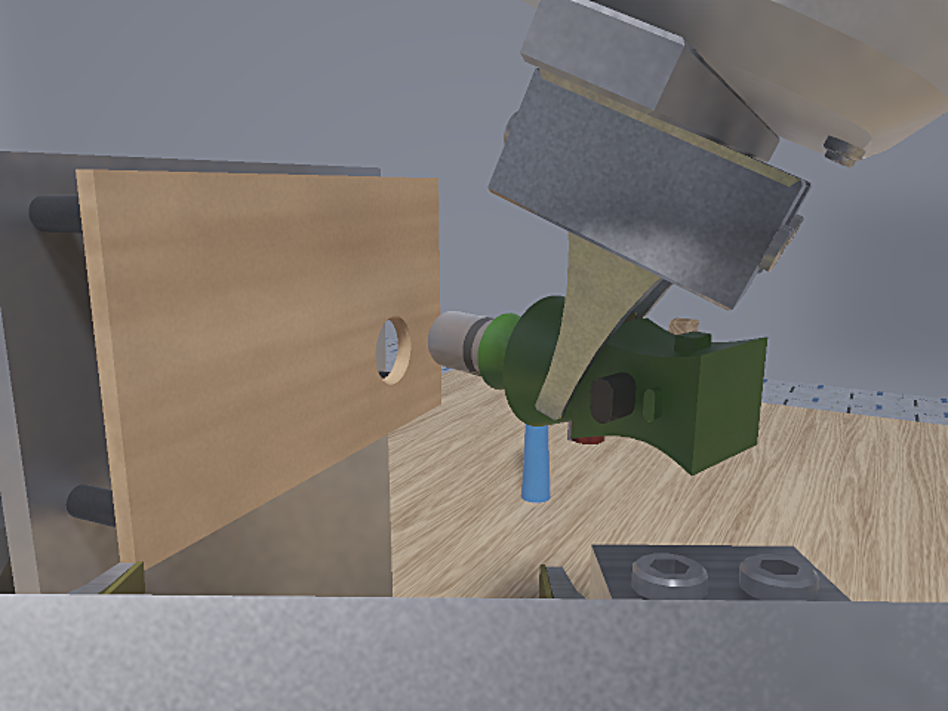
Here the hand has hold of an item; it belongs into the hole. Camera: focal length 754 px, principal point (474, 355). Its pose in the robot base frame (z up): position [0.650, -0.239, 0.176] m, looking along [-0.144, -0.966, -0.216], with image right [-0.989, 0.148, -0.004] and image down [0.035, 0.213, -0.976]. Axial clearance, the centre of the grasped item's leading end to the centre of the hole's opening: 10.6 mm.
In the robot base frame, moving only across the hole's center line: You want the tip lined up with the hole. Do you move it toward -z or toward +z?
-z
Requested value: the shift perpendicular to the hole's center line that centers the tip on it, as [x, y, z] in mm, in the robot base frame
[2.4, 3.7, -2.6]
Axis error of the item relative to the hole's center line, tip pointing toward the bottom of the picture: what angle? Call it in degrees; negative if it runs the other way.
-6
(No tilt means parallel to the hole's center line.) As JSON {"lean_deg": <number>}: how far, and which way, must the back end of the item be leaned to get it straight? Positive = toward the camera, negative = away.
{"lean_deg": -21}
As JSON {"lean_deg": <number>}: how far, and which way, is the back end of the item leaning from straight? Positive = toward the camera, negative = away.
{"lean_deg": 21}
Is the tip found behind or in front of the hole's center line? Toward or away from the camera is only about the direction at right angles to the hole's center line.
Behind
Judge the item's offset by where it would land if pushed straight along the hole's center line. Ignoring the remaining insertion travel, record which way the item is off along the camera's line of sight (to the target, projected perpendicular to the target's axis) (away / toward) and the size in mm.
Away, 3.7 mm
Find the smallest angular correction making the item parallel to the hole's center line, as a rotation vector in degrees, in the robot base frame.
[0, 1, 22]
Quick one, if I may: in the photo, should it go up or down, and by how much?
Down, 3.5 mm
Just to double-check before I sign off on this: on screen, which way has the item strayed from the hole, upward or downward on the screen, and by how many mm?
Upward, 3.5 mm
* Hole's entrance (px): (393, 350)
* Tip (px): (448, 338)
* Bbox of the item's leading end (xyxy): [427, 311, 467, 364]
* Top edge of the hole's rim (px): (396, 318)
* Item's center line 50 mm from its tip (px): (652, 385)
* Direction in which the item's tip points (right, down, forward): [-0.69, -0.17, 0.71]
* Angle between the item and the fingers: 69°
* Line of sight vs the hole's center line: 60°
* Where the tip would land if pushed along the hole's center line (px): (404, 334)
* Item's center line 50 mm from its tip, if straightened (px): (694, 359)
